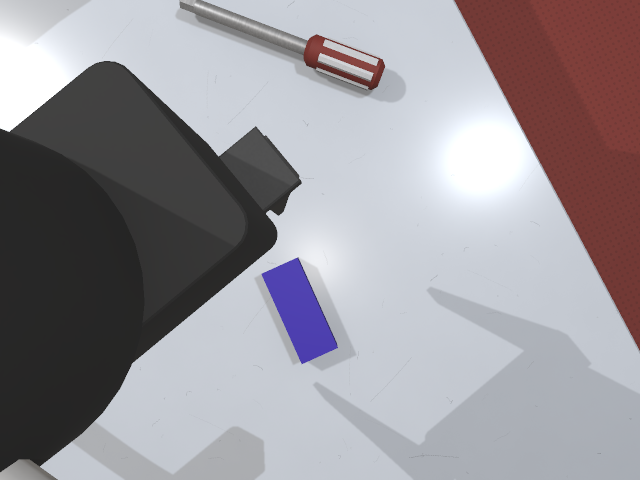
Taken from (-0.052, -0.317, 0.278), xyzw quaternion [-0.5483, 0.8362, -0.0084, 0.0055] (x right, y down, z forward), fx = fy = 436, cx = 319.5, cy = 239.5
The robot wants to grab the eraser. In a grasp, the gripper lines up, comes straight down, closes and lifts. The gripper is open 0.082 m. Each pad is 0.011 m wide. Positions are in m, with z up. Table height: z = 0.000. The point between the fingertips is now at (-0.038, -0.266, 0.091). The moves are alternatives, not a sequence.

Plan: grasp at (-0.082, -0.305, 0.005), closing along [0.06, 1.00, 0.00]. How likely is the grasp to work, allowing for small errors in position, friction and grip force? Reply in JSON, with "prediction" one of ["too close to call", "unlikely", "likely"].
{"prediction": "likely"}

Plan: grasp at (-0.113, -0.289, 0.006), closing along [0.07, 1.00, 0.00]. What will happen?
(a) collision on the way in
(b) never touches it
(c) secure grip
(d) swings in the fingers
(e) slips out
c

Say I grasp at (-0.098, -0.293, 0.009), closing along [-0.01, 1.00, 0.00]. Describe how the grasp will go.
It's held firmly, and lifts cleanly.

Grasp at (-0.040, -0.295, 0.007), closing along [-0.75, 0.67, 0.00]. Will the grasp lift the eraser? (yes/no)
no

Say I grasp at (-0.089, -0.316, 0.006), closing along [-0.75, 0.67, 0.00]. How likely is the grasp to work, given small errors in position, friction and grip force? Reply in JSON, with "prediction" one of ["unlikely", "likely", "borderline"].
{"prediction": "unlikely"}

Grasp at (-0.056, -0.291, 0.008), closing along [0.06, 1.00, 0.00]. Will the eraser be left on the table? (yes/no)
no

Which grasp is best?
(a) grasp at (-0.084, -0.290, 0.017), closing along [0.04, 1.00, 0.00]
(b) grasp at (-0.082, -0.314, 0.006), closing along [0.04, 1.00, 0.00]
(b)

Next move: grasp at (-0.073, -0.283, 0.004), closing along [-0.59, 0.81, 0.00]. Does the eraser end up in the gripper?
Yes
